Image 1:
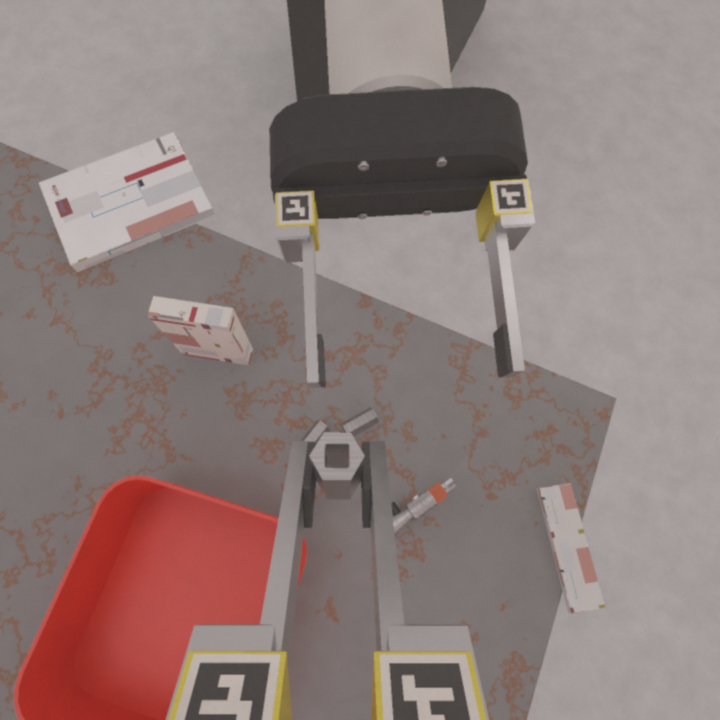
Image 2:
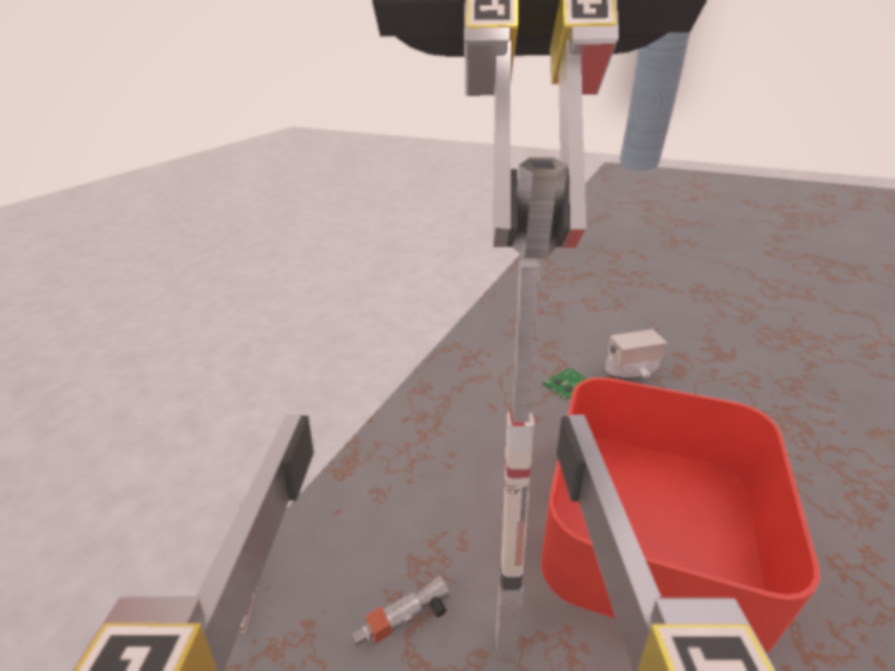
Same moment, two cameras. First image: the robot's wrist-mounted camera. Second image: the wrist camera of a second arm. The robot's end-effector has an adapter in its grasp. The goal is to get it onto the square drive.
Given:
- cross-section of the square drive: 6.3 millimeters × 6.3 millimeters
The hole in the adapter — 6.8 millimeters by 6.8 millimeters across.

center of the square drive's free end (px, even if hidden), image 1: (343, 470)
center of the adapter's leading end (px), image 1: (338, 479)
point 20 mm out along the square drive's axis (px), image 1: (344, 468)
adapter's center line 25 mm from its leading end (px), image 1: (337, 459)
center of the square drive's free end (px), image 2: (529, 263)
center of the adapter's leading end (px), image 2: (534, 248)
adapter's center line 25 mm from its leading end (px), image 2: (541, 178)
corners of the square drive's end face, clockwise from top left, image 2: (519, 260), (537, 260), (540, 266), (521, 267)
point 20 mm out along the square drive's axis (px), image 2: (532, 205)
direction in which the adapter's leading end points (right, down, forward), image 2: [0.02, 0.76, 0.65]
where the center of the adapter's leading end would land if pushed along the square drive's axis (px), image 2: (533, 260)
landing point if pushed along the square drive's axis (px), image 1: (338, 479)
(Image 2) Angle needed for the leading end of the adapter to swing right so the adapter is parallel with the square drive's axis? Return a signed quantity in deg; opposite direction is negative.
+2
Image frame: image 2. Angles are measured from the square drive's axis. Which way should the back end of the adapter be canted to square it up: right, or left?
It should be canted left.
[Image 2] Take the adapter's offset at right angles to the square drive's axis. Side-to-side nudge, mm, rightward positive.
-1 mm
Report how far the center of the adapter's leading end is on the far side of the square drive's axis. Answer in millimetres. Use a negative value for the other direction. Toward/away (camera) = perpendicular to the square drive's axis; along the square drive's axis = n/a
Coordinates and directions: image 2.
+3
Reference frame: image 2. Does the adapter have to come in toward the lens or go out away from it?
in
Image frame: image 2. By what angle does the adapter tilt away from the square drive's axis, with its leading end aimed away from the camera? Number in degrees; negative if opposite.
+12
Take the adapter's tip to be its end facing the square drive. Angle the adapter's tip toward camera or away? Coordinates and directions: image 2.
toward
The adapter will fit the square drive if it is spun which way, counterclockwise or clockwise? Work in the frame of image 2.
counterclockwise
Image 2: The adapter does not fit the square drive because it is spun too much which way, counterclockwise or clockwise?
clockwise
